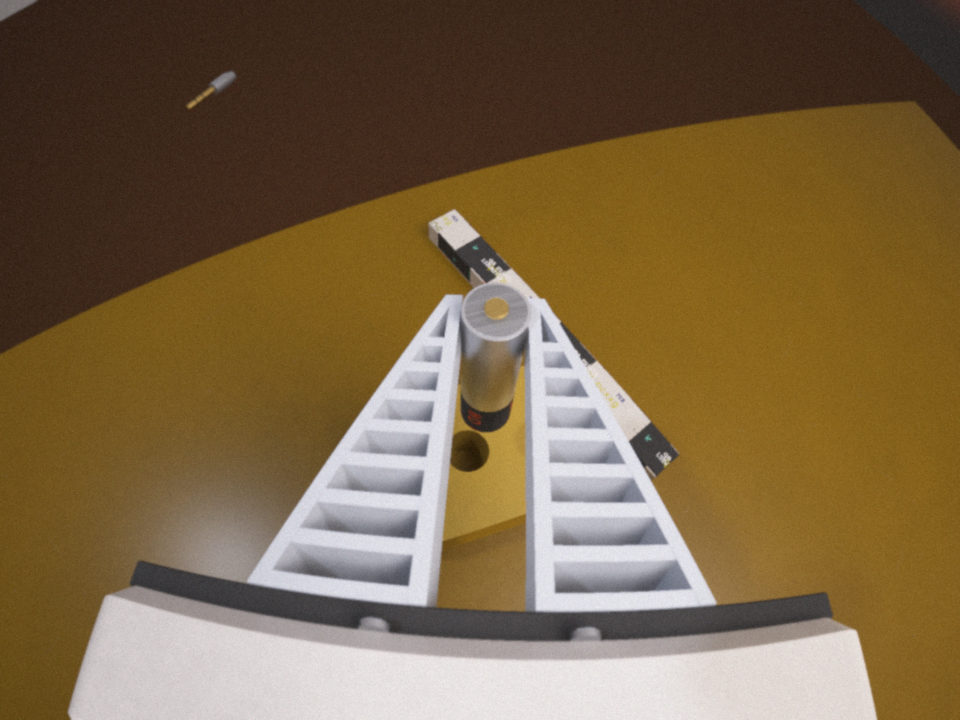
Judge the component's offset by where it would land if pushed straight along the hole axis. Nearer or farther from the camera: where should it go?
nearer
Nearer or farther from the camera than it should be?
farther
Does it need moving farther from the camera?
No.
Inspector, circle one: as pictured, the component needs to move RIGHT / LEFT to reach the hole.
Left
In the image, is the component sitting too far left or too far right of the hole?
Right
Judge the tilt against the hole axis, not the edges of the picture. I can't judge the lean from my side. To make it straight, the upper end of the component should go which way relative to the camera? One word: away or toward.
toward
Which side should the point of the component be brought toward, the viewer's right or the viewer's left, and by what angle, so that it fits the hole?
The viewer's left, 1.9°
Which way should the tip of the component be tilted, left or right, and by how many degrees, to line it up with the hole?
Left, 1.9 degrees
